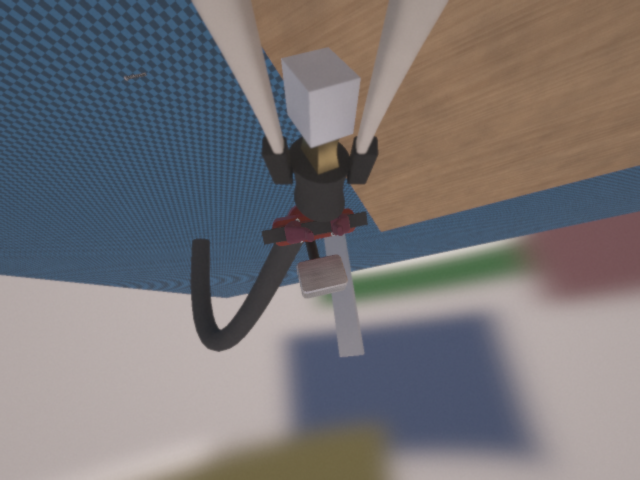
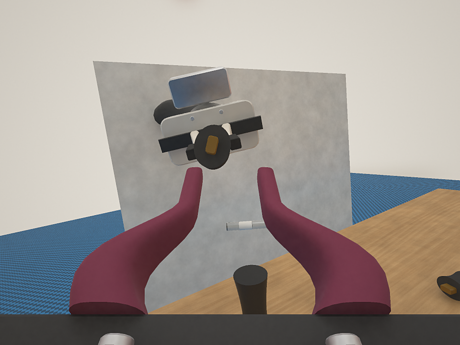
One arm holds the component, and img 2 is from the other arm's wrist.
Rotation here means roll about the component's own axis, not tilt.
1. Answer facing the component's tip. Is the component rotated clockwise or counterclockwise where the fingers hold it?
Clockwise
